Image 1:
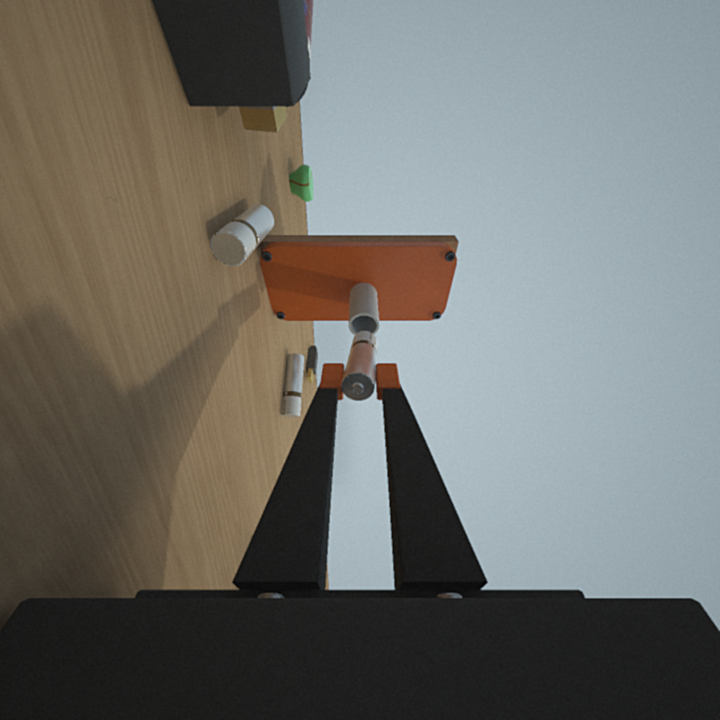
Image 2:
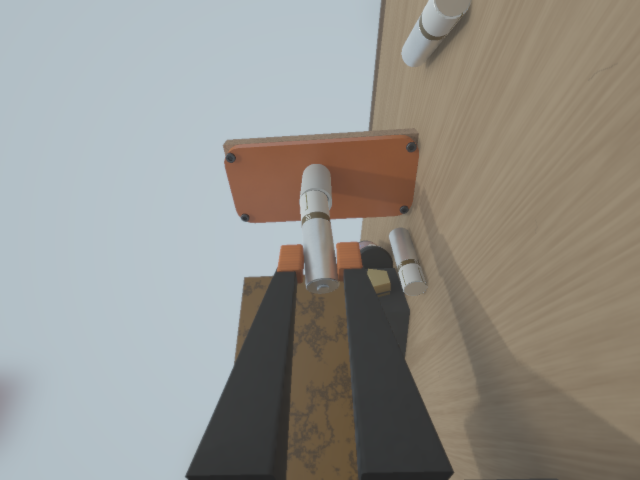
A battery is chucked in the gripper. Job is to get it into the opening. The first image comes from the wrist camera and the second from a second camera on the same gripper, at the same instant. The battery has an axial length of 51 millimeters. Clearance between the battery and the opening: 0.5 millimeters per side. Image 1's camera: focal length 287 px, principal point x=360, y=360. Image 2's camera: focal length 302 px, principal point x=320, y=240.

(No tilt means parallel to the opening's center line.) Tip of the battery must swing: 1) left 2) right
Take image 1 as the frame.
1
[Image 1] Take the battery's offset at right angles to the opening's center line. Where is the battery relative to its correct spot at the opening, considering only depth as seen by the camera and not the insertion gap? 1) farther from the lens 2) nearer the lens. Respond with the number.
1
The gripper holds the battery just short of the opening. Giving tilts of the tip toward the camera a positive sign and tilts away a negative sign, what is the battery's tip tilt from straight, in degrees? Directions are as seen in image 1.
-19°
